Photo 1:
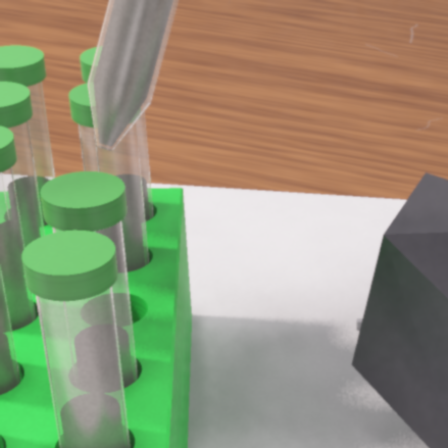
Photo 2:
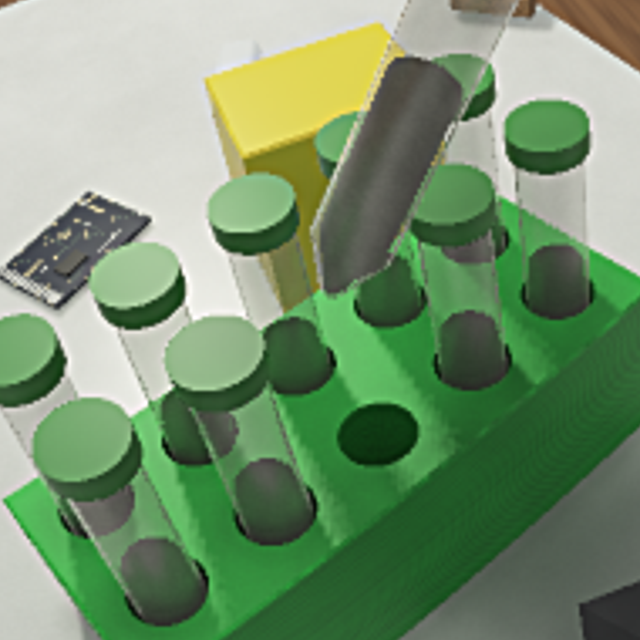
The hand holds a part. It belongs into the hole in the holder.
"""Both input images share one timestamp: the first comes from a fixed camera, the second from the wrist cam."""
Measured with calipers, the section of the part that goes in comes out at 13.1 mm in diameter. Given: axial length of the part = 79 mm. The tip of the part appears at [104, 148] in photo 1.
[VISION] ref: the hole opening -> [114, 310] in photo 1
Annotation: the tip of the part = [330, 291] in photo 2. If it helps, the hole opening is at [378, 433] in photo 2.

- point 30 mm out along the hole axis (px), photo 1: [101, 194]
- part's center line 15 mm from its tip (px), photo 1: [123, 78]
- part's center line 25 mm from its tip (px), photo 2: [381, 179]
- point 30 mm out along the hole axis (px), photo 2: [350, 326]
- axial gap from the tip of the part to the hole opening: 42.6 mm
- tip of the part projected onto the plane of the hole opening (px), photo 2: [372, 451]
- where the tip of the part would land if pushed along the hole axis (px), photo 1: [123, 317]

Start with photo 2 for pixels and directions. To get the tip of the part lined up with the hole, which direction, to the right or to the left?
right

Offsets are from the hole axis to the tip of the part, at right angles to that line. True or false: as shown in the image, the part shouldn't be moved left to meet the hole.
True

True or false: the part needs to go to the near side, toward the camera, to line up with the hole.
False

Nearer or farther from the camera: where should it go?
farther

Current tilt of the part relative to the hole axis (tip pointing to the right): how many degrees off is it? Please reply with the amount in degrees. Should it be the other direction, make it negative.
-26

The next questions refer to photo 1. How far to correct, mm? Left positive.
1.8 mm

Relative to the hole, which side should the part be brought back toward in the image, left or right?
Left

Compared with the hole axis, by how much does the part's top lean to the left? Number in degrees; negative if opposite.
-21

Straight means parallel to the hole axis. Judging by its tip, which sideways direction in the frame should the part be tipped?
Right
